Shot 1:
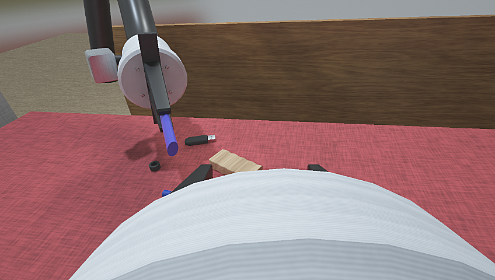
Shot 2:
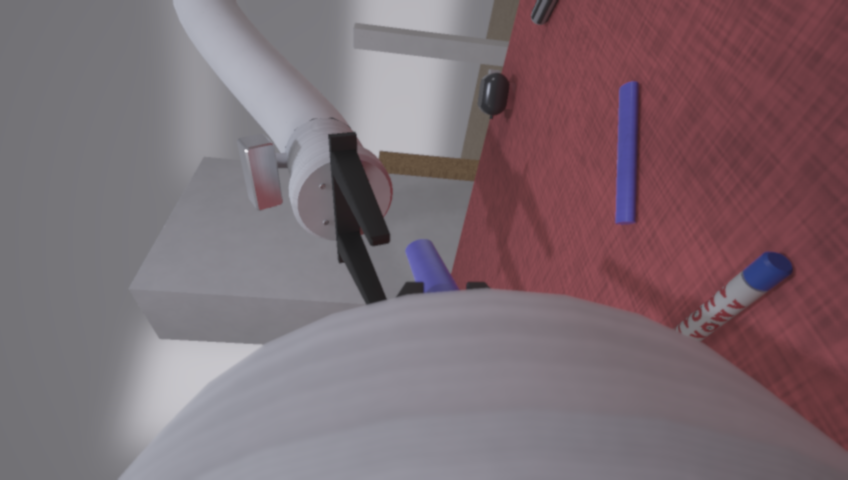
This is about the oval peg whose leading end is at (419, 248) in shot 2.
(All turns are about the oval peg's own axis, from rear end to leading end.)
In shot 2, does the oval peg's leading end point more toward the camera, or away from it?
away

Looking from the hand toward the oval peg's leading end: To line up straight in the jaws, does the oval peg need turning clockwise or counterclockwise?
clockwise

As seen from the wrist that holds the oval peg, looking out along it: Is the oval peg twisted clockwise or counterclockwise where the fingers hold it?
counterclockwise

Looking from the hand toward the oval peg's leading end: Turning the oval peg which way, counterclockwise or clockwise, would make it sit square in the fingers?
clockwise

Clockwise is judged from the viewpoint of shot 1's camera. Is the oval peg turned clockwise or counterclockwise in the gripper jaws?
clockwise
